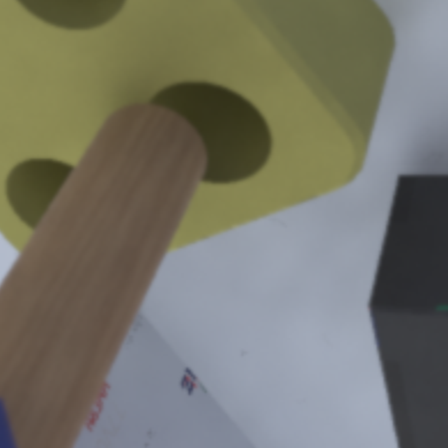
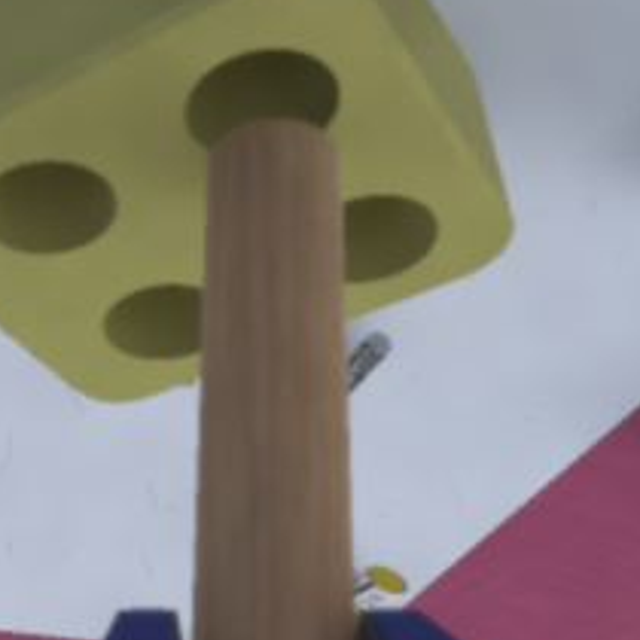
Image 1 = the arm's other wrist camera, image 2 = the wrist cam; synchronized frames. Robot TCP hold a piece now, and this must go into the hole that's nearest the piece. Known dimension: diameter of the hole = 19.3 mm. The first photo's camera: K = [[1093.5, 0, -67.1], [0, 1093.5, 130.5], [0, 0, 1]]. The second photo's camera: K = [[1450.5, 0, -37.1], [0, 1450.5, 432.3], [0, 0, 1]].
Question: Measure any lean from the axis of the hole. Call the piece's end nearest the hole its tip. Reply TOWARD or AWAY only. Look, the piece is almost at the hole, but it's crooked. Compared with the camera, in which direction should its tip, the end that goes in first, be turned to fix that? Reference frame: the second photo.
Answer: TOWARD

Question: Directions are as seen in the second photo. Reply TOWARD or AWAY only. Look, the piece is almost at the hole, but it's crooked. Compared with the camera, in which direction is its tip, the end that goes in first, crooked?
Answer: AWAY

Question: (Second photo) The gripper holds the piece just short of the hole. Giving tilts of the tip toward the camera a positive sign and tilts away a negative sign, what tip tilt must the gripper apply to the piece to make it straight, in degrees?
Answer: +2°

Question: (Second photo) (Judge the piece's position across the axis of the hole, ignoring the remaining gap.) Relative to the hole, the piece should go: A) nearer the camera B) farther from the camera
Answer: A

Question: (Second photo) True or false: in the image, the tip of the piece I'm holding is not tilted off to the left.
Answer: True

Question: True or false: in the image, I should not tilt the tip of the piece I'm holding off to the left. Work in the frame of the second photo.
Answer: False
